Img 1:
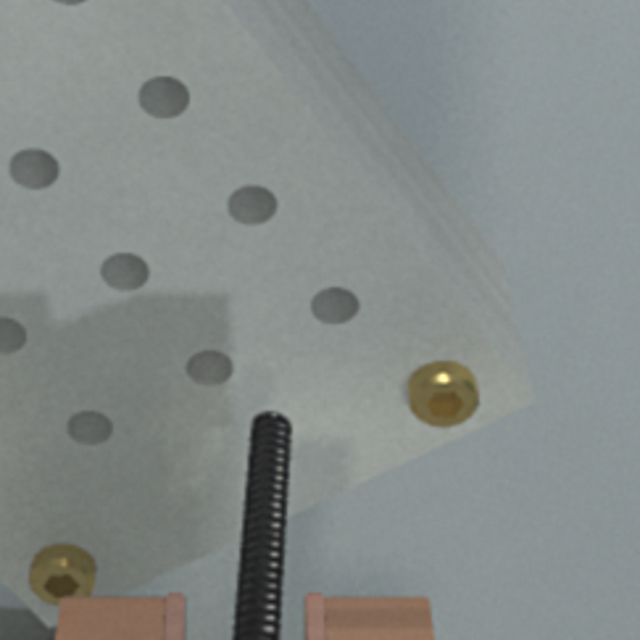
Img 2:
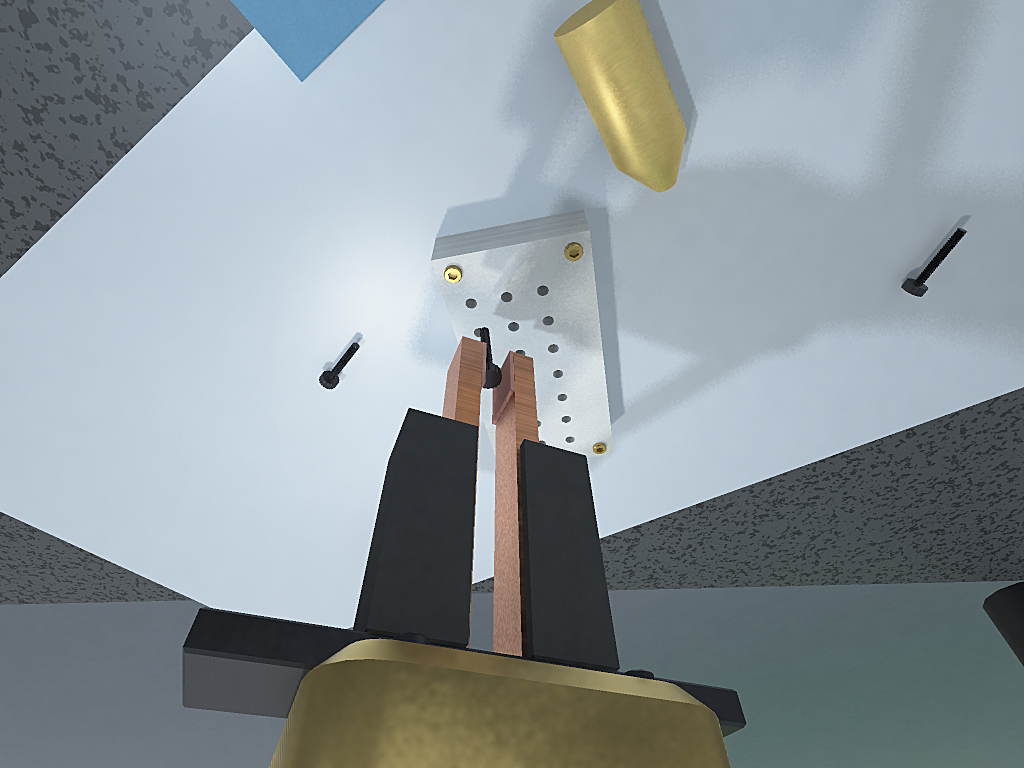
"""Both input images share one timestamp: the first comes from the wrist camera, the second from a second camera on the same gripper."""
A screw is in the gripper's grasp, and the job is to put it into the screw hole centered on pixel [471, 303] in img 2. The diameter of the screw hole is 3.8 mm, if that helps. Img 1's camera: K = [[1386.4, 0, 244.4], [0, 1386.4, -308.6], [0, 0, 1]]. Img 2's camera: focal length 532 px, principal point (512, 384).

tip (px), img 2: (484, 330)

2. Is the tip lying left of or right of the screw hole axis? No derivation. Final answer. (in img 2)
right
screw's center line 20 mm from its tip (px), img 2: (488, 372)
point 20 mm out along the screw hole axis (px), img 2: (468, 340)
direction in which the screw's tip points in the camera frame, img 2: [-0.10, -0.66, 0.75]

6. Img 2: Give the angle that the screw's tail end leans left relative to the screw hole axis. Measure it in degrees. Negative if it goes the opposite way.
-4.8
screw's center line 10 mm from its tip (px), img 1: (261, 561)
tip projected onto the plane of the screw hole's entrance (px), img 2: (485, 310)
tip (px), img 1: (271, 424)

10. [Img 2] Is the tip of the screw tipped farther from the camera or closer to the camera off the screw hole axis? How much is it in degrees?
0.0°
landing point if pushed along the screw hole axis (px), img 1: (268, 298)
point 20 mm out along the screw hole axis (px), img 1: (353, 546)
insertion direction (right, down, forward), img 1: [0.00, -0.36, 0.93]
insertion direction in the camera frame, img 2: [-0.01, -0.66, 0.75]

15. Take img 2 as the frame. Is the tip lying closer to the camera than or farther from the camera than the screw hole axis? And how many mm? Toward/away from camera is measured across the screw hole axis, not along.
farther, 2 mm

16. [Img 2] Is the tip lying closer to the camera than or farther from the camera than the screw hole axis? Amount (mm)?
farther, 2 mm
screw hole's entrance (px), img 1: (334, 306)

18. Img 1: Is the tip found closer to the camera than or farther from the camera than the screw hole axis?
closer
